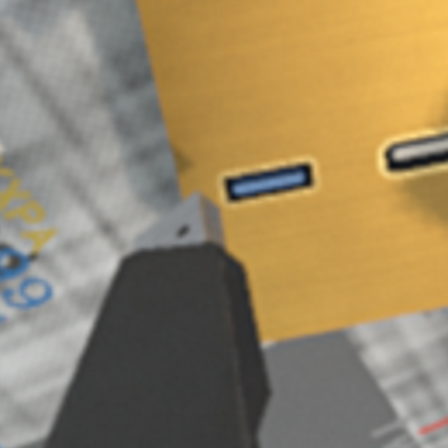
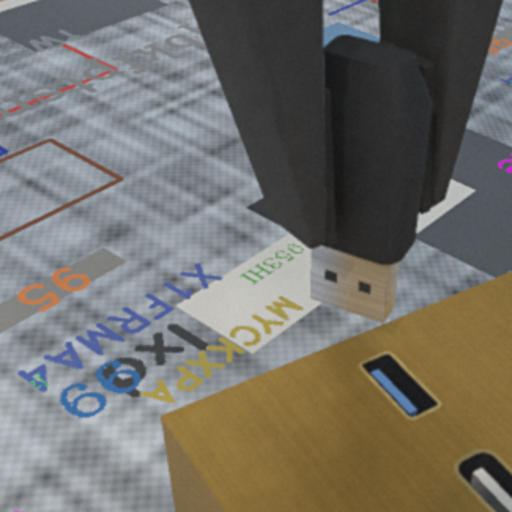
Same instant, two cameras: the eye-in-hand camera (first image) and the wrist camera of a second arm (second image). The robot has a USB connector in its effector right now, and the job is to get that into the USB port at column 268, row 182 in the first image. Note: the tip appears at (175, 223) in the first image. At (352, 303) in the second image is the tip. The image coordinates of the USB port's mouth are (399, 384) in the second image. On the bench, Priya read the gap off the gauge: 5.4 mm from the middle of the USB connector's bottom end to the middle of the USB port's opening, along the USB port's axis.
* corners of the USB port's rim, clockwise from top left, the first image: (221, 176), (311, 159), (315, 187), (226, 204)
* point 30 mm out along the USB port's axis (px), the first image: (302, 339)
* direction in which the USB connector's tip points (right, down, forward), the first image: [-0.16, -0.57, 0.81]
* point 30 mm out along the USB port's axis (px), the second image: (418, 208)
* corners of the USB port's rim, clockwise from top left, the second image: (360, 365), (388, 352), (439, 404), (410, 418)
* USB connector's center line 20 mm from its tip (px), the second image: (360, 188)
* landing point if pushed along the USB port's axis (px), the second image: (350, 330)
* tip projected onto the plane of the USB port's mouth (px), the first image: (172, 197)
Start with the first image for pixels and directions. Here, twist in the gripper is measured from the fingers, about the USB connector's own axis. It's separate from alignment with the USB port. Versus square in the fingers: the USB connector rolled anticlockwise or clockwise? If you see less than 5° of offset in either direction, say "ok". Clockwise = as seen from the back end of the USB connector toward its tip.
anticlockwise
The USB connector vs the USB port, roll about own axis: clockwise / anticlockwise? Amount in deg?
31° anticlockwise
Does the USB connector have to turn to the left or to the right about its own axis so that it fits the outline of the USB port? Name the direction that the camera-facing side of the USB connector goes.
right
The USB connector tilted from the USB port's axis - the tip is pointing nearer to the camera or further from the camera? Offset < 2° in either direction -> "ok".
ok
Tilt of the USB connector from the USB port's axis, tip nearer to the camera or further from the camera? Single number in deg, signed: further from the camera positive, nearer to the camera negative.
0
